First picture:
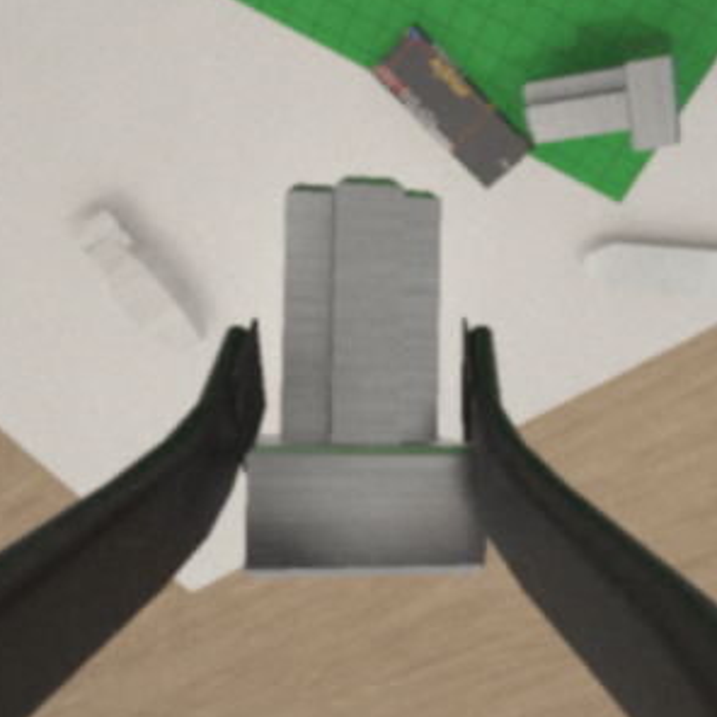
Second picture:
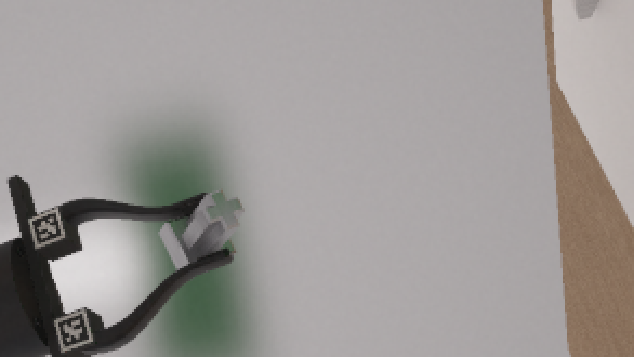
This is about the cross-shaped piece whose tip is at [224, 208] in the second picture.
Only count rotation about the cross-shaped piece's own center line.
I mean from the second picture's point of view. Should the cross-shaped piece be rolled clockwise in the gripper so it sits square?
Yes
